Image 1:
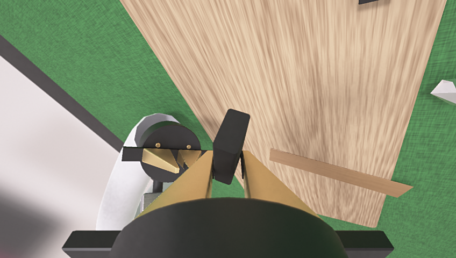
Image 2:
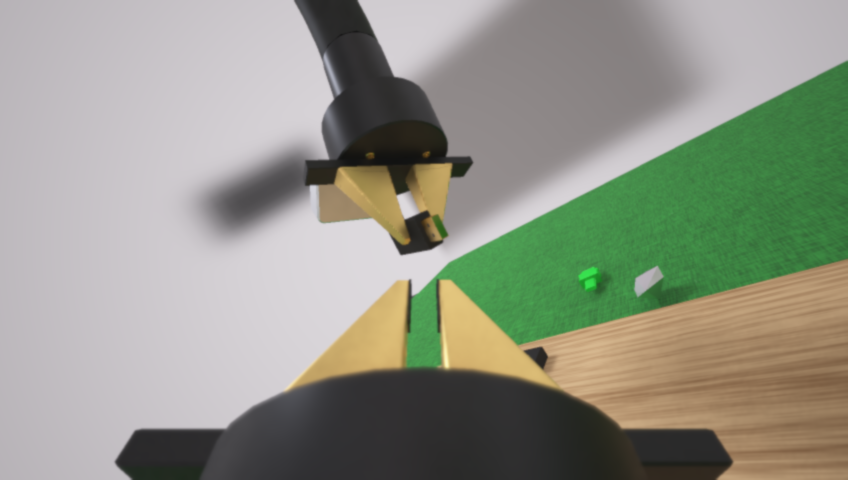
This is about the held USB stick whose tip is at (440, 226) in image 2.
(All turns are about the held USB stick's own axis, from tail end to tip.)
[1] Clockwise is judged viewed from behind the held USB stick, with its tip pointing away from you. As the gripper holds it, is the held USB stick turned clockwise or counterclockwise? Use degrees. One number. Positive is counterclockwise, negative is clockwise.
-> -20

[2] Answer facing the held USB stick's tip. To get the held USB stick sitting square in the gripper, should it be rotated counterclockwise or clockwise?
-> Clockwise

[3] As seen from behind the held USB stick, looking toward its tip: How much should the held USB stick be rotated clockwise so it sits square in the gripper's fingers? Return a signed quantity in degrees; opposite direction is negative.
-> -20

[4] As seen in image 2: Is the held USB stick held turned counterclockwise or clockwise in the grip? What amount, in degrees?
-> Counterclockwise, 20 deg
